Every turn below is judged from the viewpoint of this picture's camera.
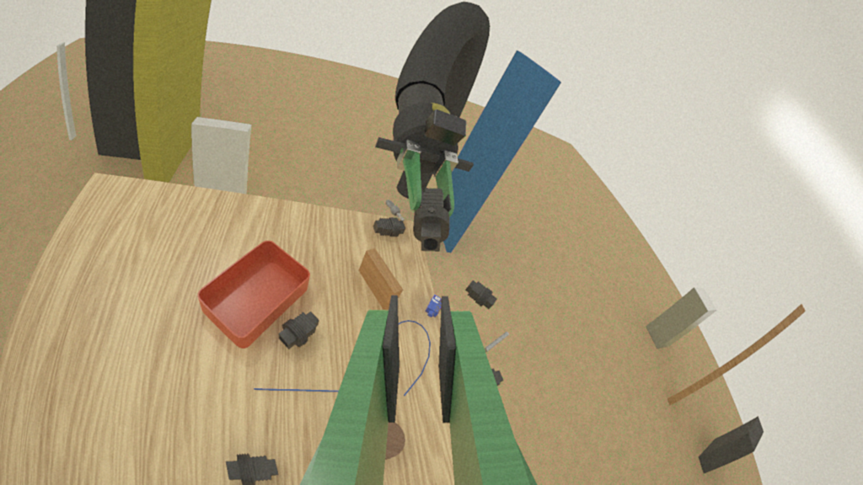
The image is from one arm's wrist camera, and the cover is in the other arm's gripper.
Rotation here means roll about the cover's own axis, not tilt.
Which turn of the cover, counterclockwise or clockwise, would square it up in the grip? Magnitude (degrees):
23° clockwise
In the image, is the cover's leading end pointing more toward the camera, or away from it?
toward
